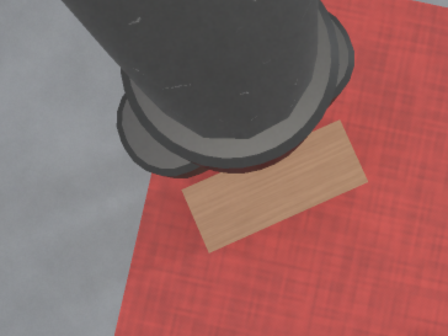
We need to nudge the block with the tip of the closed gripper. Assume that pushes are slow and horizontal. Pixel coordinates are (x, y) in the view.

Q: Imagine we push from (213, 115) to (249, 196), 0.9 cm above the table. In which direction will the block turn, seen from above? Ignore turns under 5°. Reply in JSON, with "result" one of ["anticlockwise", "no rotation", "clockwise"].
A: {"result": "anticlockwise"}
